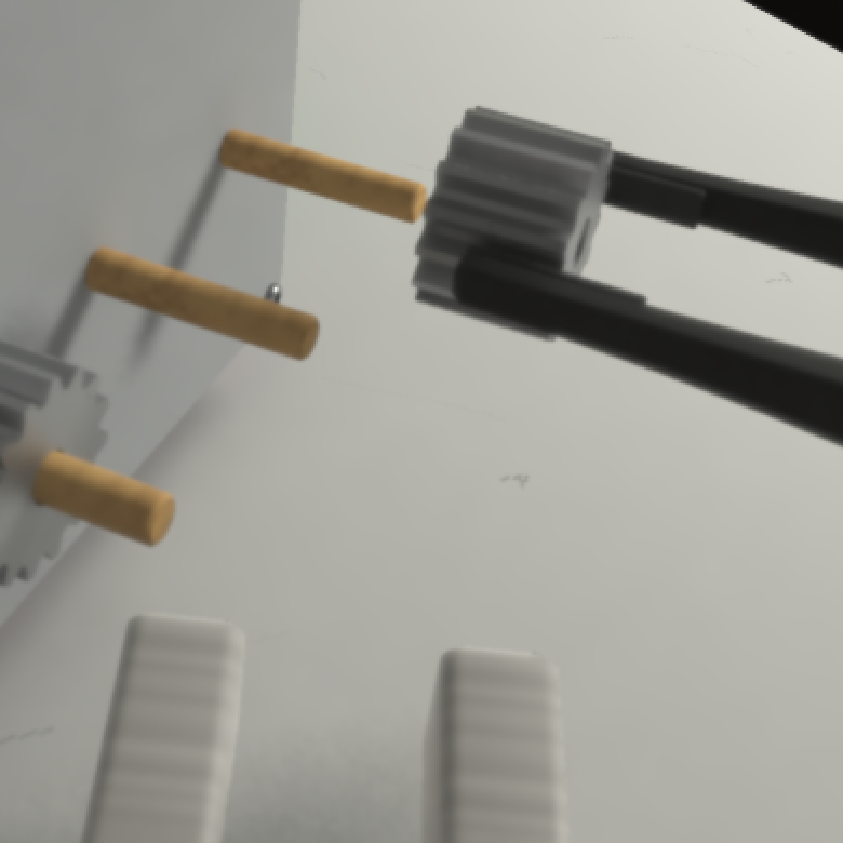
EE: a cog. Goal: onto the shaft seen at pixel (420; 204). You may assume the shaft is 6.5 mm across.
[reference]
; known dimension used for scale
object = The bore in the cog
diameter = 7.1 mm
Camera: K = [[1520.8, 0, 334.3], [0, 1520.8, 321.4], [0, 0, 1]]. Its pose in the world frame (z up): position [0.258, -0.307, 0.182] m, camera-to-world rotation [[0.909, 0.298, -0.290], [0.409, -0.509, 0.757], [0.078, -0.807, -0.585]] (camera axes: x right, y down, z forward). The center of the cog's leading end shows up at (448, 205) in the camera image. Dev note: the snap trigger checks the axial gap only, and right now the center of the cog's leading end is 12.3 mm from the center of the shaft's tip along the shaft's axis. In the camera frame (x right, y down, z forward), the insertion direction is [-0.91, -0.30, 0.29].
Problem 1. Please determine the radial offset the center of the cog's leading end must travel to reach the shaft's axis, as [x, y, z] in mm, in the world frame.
[0.0, 26.5, -17.9]

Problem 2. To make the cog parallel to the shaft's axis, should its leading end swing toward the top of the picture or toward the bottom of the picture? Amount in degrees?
up, 1°

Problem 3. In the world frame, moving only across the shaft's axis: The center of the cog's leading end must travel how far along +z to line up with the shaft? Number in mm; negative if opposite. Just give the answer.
-18

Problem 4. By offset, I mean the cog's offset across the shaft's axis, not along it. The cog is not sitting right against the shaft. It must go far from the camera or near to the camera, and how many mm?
Far from the camera, by 32 mm.

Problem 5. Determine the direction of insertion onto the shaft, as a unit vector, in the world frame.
[-1.00, 0.00, 0.00]

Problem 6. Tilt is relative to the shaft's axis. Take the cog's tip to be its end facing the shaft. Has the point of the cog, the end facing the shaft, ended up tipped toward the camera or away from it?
Toward the camera

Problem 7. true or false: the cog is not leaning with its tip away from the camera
true

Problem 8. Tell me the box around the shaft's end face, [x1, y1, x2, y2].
[413, 187, 426, 221]

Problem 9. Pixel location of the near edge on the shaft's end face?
(415, 203)

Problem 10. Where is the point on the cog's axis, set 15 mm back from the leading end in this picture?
(556, 236)

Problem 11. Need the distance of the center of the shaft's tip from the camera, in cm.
23.7 cm

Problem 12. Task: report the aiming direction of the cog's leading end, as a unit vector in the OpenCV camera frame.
[-0.92, -0.29, 0.25]

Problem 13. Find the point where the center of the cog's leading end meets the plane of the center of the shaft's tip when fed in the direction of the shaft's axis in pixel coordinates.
(363, 180)

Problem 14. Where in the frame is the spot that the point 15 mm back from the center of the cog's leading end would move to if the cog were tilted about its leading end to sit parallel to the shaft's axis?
(555, 237)
